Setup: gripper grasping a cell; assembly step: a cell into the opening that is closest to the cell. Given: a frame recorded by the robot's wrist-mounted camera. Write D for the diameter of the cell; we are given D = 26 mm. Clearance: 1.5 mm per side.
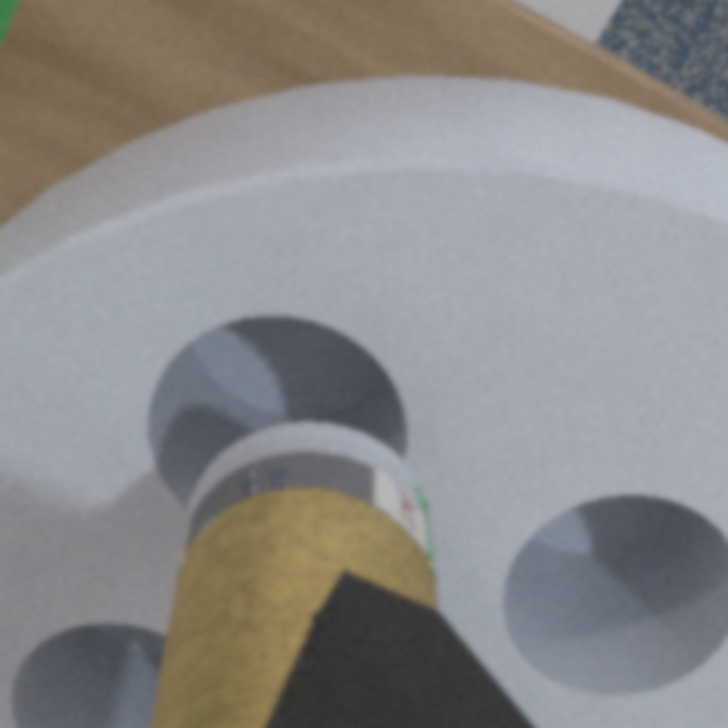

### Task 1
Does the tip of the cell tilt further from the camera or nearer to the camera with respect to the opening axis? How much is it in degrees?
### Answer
further, 0.8 degrees
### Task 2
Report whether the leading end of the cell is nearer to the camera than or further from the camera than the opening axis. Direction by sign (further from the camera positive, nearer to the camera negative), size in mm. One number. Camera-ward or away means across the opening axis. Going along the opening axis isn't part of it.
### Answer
4.9
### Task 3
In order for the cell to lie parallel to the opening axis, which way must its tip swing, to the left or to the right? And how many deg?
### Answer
right, 2.1 degrees
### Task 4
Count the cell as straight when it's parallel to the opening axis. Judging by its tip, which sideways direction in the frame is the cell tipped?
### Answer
Left
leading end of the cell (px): (309, 528)
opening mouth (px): (276, 434)
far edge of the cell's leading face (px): (294, 627)
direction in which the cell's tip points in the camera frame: [0.01, -0.57, 0.82]
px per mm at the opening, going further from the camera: 7.9
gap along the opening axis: 10.6 mm
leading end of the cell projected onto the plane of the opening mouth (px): (315, 479)
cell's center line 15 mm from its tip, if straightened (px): (300, 609)
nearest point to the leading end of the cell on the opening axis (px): (268, 482)
